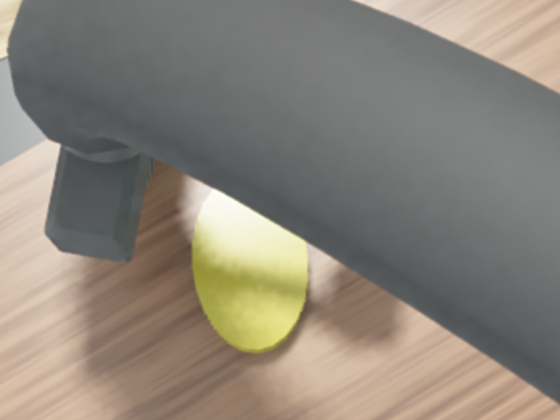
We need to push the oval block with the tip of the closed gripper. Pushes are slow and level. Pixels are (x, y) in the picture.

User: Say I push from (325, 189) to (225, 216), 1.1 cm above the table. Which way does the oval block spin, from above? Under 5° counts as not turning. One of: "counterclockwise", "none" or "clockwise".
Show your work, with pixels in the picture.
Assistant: In the picture, it goes mostly left.
The center of mass is at (250, 264).
The push's line passes above the center of mass.
Pushing left, above the center of mass, turns it counterclockwise.
Answer: counterclockwise
